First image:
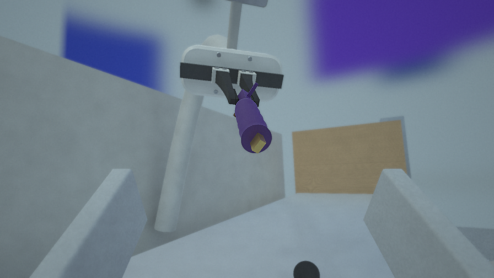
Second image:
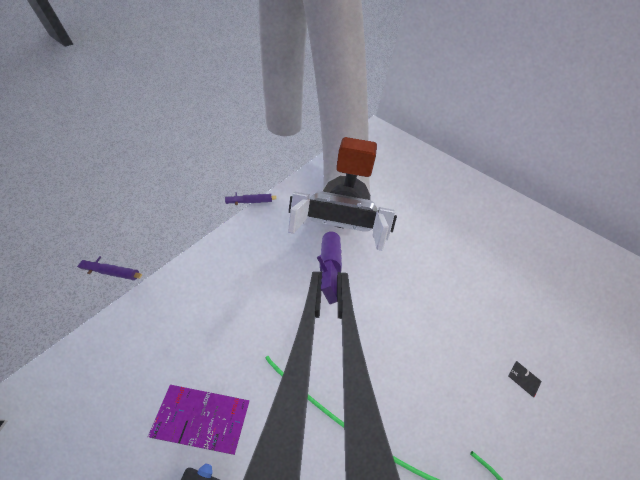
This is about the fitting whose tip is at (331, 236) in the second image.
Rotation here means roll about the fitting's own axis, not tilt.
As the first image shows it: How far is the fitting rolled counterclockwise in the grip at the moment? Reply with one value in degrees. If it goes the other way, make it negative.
-27

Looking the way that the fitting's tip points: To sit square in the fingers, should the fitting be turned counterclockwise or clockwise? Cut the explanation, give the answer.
clockwise
